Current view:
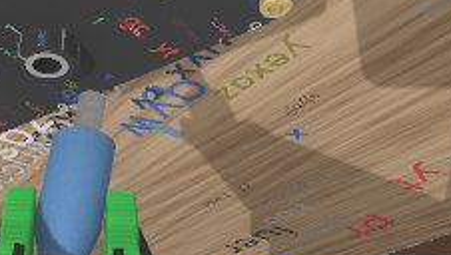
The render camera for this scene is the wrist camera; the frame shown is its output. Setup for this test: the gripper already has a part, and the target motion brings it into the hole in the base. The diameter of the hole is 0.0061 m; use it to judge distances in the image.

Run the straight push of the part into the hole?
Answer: No. Tilt the part's tail end 8 degrees right, pivoting on its tip. Shift the part 9.7 mm left and 1.0 mm away from the camera. Then guide it straight in.

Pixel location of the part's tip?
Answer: (93, 95)

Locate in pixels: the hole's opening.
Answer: (46, 65)

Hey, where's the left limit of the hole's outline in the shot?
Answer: (32, 64)

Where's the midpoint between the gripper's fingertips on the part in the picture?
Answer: (70, 209)

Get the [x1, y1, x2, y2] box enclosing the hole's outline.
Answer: [32, 57, 61, 74]

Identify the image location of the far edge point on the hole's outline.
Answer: (46, 74)

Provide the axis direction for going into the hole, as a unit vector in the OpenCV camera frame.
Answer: [0.03, -0.88, 0.47]

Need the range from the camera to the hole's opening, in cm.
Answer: 14.3 cm

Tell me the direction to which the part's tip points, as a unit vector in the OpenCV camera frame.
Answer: [0.16, -0.87, 0.47]

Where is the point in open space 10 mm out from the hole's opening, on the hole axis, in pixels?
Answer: (43, 107)

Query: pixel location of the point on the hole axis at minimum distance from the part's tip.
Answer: (44, 95)

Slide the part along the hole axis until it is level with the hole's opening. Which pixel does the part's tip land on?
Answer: (94, 65)

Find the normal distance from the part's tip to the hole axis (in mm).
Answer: 9.8 mm
